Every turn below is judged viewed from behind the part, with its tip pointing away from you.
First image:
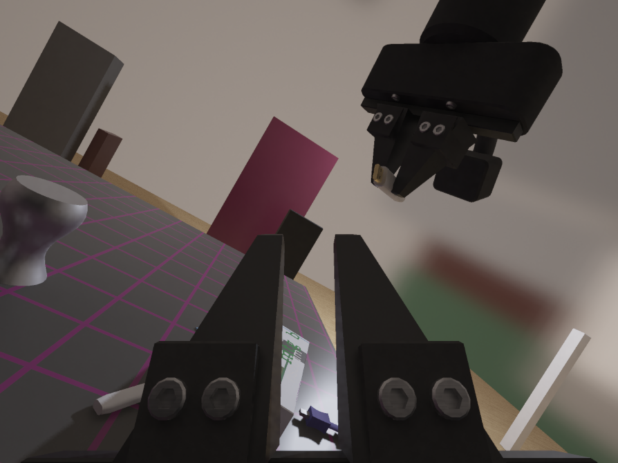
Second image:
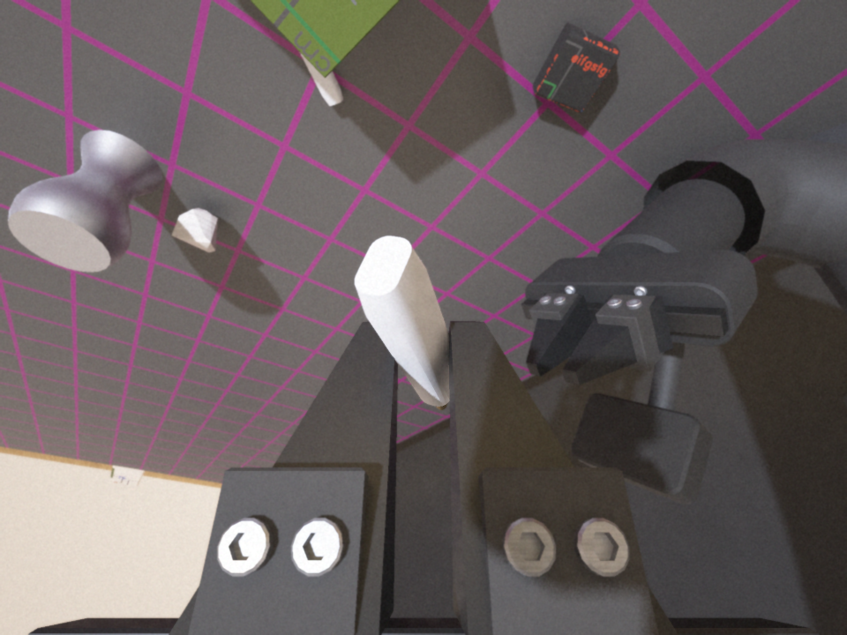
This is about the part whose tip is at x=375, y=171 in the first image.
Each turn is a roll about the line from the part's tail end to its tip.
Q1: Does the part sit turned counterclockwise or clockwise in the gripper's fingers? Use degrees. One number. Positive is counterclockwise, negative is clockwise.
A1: -20
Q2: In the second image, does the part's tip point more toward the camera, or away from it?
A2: Away
